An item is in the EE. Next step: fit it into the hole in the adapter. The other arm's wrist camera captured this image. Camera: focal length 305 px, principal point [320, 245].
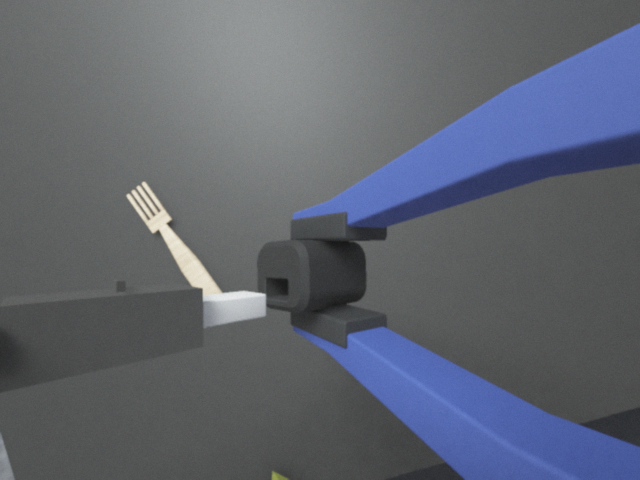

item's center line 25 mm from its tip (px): [169, 315]
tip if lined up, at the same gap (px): [248, 292]
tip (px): [255, 303]
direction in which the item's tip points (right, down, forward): [0.72, 0.01, 0.70]

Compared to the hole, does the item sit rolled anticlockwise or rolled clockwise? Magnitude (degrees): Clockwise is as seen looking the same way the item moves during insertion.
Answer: 1° clockwise

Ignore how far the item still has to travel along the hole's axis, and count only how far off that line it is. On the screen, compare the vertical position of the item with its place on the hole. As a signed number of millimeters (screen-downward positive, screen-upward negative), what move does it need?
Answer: -3.6 mm

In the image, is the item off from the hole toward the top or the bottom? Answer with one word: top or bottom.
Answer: bottom
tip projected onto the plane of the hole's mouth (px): [282, 299]
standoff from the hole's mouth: 10.6 mm

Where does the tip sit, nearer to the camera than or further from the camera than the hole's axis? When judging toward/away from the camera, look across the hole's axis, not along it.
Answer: nearer
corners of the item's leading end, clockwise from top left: [245, 291], [265, 294], [266, 315], [245, 311]

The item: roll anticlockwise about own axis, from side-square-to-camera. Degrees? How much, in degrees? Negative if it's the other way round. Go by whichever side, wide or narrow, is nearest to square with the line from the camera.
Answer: -10
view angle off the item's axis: 58°
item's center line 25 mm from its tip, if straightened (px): [169, 315]
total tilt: 0°
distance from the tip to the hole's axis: 4.8 mm
